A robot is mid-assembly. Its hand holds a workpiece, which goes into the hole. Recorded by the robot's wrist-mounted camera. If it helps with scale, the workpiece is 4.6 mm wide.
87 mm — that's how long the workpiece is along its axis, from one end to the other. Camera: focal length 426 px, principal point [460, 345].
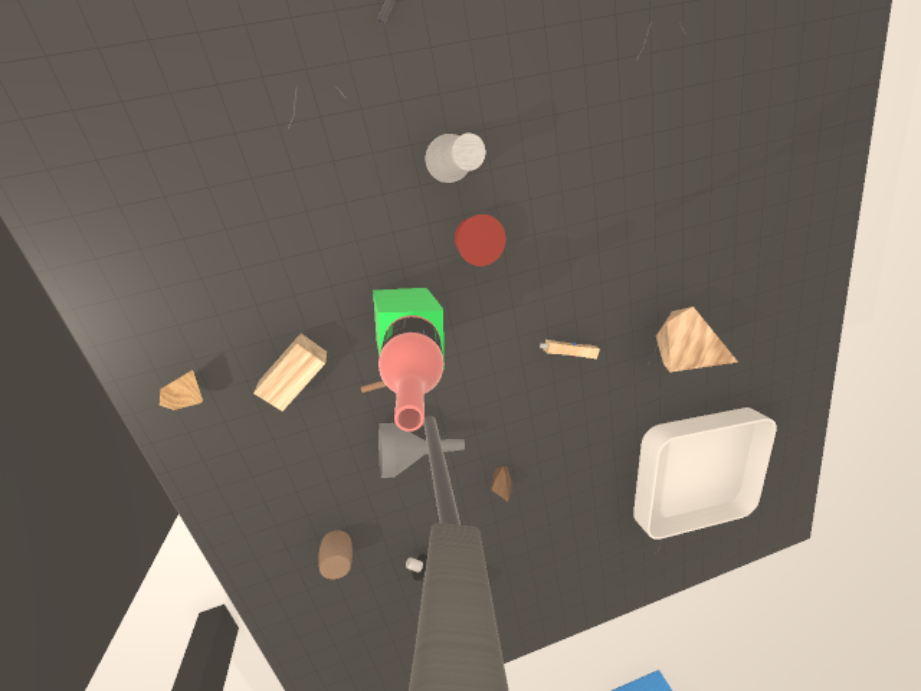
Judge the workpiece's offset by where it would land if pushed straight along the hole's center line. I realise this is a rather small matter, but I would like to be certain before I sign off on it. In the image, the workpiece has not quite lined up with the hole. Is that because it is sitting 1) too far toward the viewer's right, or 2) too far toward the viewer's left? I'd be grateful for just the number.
1
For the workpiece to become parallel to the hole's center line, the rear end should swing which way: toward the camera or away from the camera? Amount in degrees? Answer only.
Away, 9°
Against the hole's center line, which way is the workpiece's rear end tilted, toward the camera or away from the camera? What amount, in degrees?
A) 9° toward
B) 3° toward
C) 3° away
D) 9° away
A
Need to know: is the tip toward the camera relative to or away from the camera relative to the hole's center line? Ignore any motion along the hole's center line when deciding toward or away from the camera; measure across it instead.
Toward
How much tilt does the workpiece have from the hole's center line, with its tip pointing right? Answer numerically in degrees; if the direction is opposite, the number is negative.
-3
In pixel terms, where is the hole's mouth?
[409, 418]
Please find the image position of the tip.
[429, 421]
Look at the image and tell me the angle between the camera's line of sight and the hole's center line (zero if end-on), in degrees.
30°
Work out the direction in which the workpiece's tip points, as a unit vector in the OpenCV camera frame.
[-0.14, -0.19, 0.97]
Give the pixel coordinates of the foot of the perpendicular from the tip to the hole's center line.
[409, 431]
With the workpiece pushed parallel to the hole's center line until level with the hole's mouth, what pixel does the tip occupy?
[428, 408]
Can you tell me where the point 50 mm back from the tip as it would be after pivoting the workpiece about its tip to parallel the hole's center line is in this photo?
[434, 516]
